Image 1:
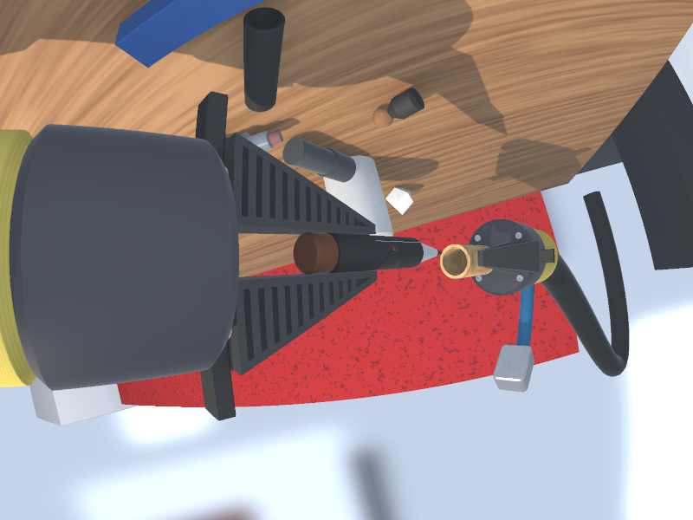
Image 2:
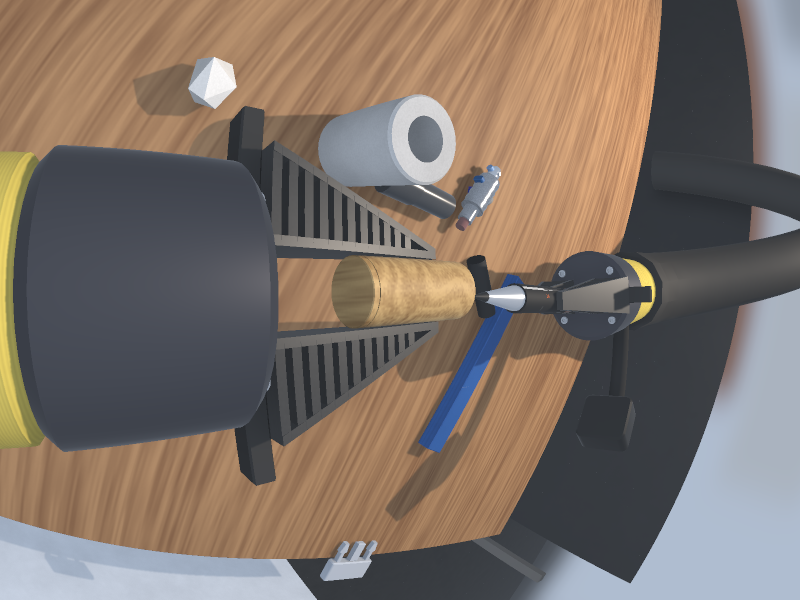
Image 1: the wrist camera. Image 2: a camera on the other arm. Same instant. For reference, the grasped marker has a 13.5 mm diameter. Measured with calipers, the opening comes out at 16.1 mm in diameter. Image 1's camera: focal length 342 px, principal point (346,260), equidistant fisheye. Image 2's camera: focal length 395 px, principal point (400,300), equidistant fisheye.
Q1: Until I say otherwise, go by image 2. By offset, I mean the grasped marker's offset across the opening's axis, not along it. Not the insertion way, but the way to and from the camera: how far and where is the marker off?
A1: 5.1 mm too far from the camera
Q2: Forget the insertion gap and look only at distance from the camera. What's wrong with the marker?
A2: Too far from the camera.
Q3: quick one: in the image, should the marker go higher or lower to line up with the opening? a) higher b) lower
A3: a
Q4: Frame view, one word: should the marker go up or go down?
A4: up
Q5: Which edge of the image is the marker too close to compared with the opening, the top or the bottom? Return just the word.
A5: bottom
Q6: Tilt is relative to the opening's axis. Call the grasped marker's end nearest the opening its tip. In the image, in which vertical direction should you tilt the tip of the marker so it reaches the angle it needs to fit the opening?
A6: Down
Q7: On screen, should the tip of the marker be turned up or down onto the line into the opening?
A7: down
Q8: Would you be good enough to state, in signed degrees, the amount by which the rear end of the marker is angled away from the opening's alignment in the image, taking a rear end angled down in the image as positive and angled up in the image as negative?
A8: +3°
